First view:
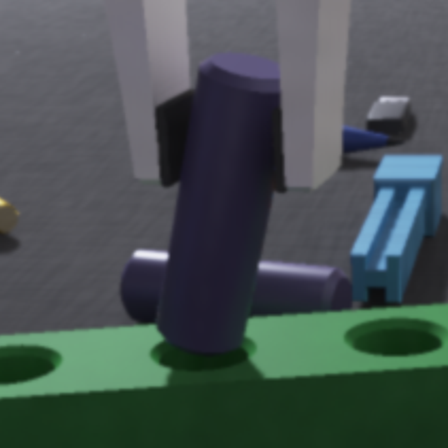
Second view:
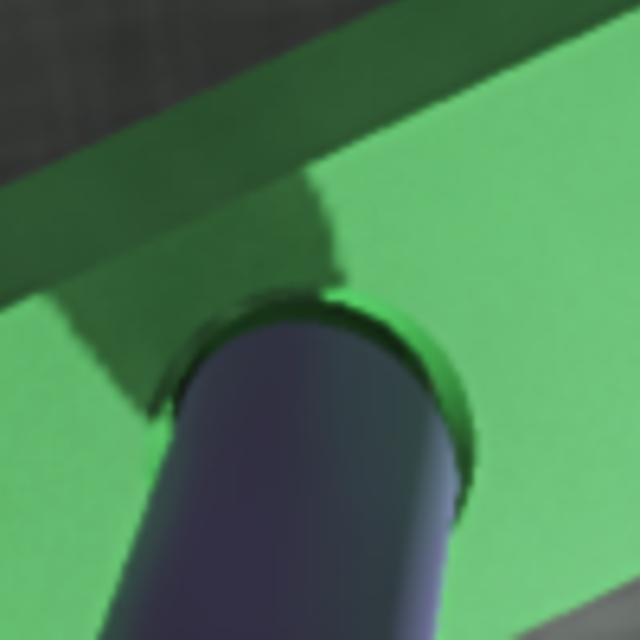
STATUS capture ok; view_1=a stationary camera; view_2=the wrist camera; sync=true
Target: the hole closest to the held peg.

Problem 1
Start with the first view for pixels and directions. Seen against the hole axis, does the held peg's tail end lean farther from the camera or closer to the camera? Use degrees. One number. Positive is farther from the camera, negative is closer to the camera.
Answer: -6
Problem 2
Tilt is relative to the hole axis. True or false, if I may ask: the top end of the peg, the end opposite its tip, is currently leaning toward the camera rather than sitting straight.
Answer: True
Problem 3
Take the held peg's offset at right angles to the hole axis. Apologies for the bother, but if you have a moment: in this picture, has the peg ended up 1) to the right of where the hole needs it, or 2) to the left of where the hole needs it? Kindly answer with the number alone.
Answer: 2
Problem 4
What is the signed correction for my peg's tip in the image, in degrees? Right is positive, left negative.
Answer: 13°
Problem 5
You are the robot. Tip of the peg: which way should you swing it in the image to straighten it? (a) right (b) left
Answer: a
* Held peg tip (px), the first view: (198, 338)
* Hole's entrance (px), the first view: (203, 350)
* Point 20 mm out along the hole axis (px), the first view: (197, 262)
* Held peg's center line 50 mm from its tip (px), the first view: (239, 116)
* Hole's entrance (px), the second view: (309, 450)
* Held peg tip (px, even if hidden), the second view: (317, 450)
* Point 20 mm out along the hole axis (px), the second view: (348, 624)
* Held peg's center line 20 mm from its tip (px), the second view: (274, 620)
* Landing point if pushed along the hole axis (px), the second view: (311, 424)
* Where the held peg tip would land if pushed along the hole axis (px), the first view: (199, 353)
